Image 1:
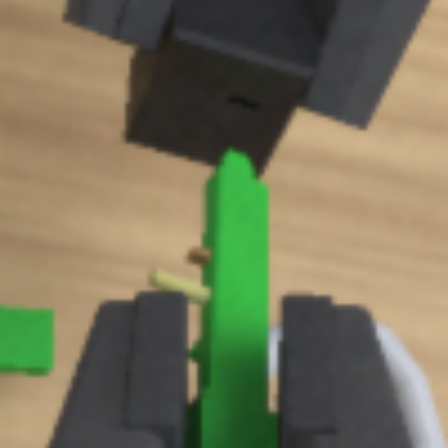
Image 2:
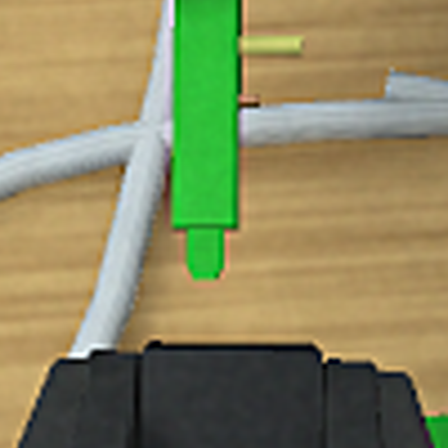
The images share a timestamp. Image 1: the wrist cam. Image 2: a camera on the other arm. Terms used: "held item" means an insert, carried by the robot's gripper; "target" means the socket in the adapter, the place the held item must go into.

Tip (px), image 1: (237,155)
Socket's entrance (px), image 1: (244,103)
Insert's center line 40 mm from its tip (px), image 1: (231,401)
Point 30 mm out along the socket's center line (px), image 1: (240,274)
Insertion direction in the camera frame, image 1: [0.04, -0.76, 0.65]
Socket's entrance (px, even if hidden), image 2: (205,347)
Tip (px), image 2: (205,280)
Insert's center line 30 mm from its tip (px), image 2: (207,10)
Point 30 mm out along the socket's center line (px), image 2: (207,74)
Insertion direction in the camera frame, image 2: [-0.01, 1.00, -0.03]
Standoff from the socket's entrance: 7.6 mm
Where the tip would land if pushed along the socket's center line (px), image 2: (204,349)
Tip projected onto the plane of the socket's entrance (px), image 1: (238,114)
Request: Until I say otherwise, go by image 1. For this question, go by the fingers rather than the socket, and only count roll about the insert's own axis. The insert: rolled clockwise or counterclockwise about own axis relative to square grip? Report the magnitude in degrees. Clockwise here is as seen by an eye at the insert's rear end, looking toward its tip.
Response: Hard to tell from this view: somewhere between 53° clockwise and 13° clockwise. I'd look again from closer, or from another side.
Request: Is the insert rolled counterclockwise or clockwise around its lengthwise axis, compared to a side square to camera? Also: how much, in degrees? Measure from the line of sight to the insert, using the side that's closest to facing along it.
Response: Hard to tell from this view: probably between 48° clockwise and 7° clockwise. I'd look again from closer, or from another side.
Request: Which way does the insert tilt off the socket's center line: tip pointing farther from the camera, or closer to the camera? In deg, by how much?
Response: 0°
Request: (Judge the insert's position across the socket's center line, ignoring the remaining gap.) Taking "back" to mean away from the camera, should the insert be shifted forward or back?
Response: forward
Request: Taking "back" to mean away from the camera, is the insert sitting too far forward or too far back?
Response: too far back
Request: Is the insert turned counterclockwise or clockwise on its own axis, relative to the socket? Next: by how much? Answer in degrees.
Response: Hard to tell from this view: probably between 34° clockwise and 7° counterclockwise. I'd look again from closer, or from another side.
